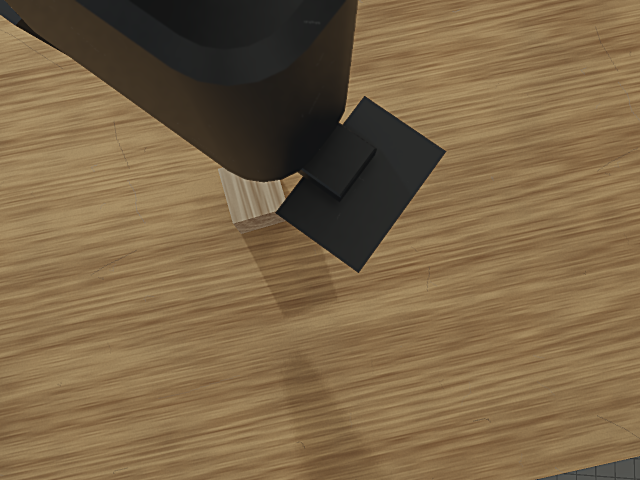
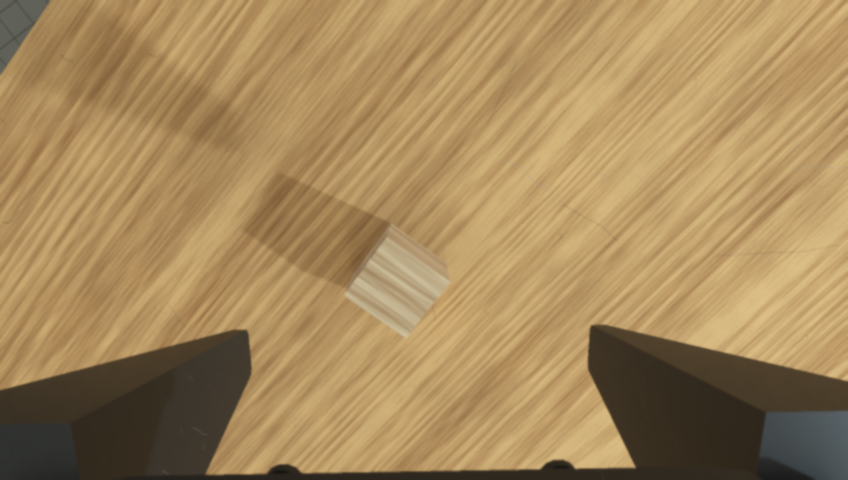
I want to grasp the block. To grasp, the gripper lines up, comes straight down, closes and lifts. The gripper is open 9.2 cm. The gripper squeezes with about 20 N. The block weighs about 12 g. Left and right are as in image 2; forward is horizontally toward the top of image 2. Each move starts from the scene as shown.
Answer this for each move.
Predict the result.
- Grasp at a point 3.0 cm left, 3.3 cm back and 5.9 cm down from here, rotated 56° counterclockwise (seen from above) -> A finger hits the block on the way in.
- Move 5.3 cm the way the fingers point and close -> It's held firmly, and lifts cleanly.
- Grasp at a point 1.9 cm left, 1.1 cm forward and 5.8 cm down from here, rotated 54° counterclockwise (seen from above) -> It's held firmly, and lifts cleanly.
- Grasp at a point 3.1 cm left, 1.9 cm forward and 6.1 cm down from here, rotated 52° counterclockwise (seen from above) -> The fingers miss it, and close on air.
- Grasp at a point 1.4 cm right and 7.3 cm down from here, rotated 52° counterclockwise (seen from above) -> A finger hits the table on the way in.
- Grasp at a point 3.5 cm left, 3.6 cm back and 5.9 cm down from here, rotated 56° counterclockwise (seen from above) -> A finger hits the block on the way in.
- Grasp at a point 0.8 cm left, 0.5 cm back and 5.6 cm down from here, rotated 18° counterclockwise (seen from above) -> It's held firmly, and lifts cleanly.
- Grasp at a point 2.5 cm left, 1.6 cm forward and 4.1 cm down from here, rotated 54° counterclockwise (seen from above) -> The fingers miss it, and close on air.
